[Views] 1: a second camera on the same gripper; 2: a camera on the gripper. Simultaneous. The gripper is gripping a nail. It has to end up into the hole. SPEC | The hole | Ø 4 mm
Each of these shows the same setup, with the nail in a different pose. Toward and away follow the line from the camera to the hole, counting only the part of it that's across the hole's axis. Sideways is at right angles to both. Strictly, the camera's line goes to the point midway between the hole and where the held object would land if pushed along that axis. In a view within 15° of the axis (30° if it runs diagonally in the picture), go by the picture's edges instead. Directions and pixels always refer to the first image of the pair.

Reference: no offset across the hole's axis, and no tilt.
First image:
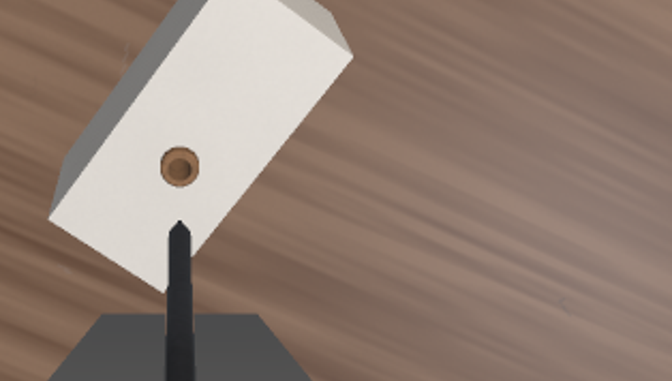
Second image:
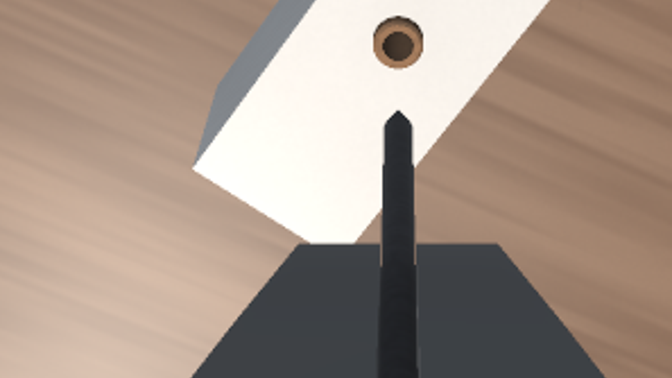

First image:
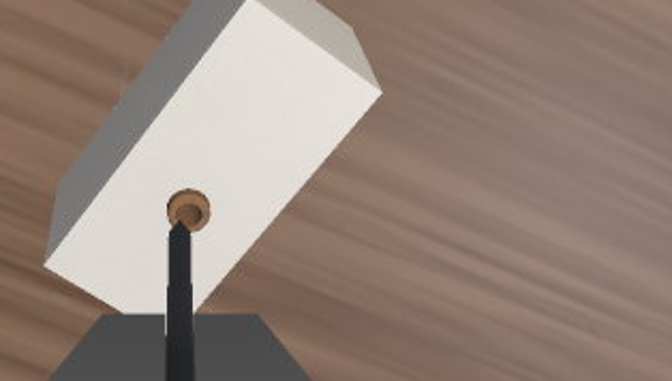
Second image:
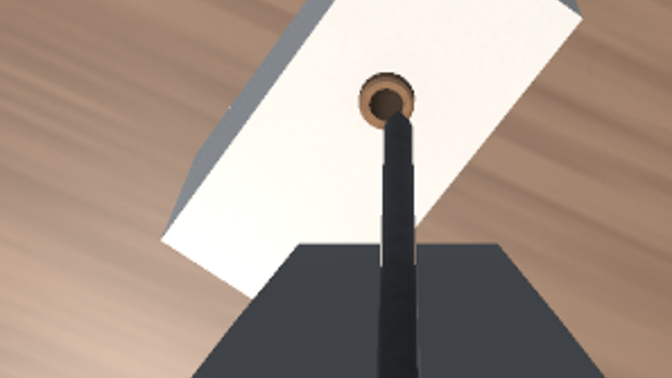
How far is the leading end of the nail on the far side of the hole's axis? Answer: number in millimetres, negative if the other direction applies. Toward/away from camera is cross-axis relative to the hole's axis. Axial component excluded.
0
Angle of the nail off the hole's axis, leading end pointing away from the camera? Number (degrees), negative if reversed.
4
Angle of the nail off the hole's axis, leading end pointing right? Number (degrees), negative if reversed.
1

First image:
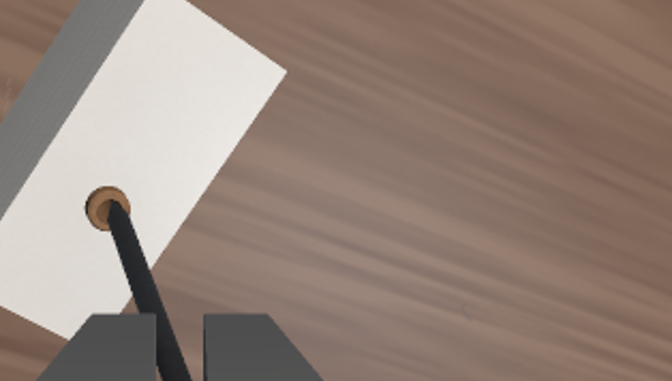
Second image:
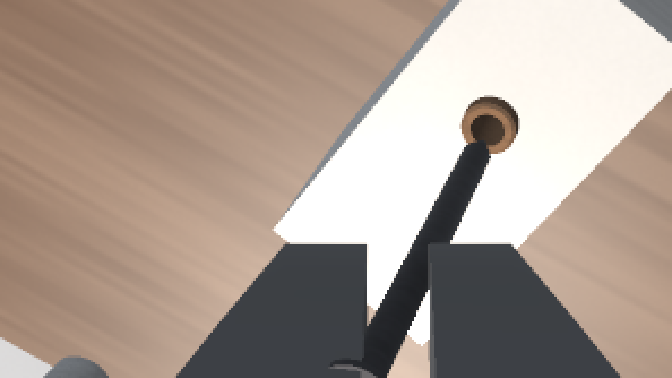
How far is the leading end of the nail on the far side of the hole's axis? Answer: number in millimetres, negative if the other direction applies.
-1
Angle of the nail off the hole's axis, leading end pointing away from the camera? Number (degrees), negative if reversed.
-5
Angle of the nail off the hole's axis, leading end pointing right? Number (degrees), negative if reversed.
6

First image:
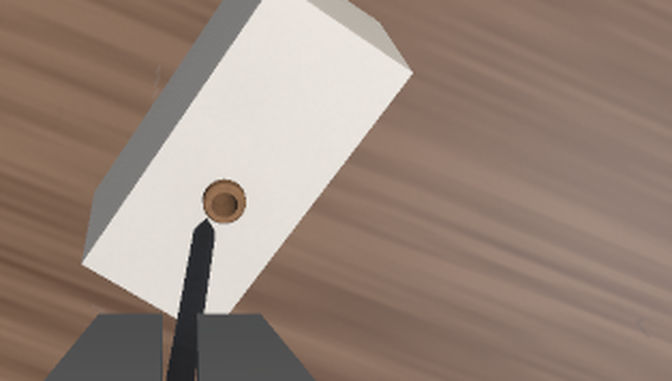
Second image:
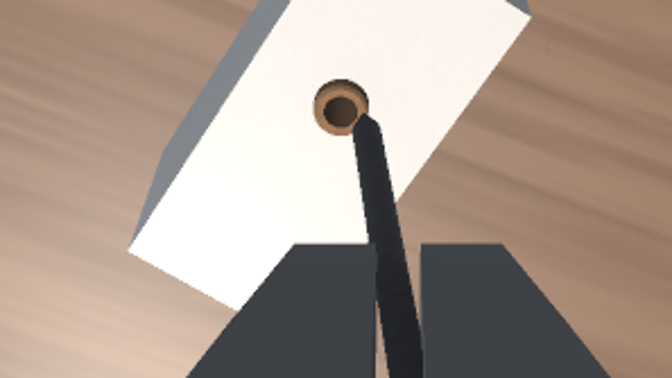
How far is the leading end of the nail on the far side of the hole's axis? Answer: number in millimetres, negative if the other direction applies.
1
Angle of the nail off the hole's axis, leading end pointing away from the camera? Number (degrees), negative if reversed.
0
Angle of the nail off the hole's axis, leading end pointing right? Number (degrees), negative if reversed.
5

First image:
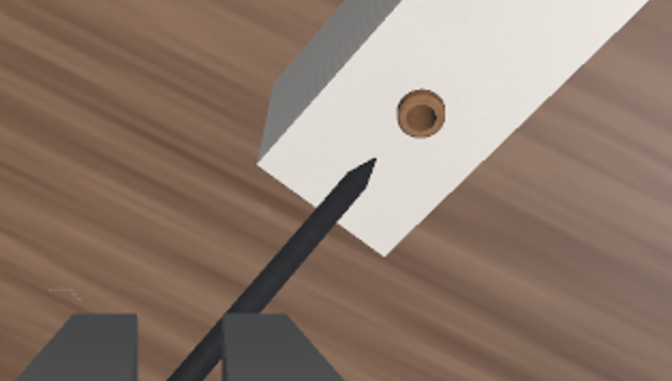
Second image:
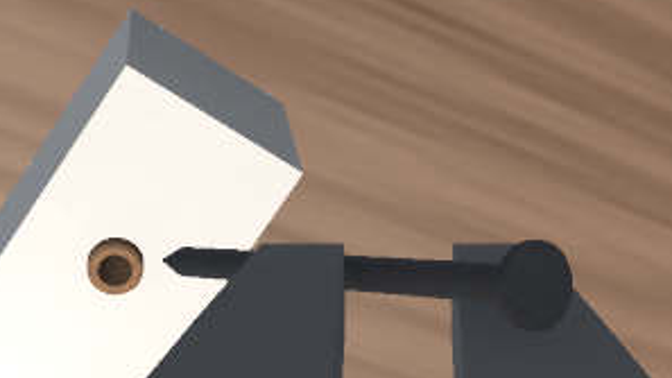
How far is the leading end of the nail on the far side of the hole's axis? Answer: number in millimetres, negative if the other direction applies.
3
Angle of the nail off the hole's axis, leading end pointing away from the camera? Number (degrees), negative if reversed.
-15
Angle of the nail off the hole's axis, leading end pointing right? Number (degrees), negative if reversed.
30

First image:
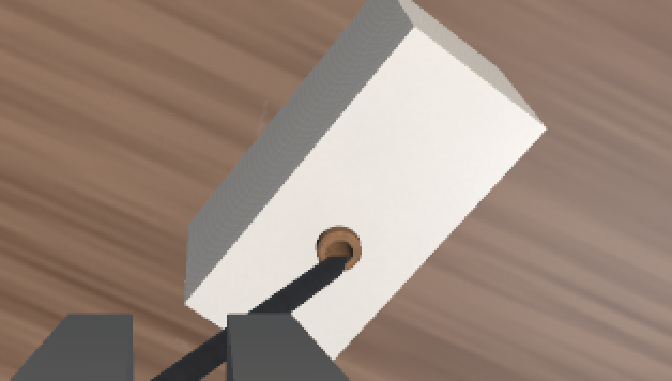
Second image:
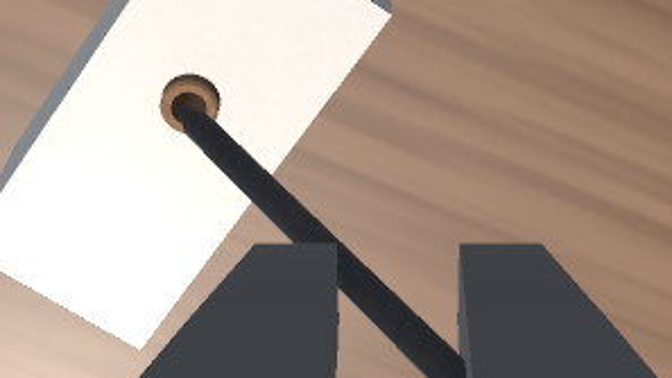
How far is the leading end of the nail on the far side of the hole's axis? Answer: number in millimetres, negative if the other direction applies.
1
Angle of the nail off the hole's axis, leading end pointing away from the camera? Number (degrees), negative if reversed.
14
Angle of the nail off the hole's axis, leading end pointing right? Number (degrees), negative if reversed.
27
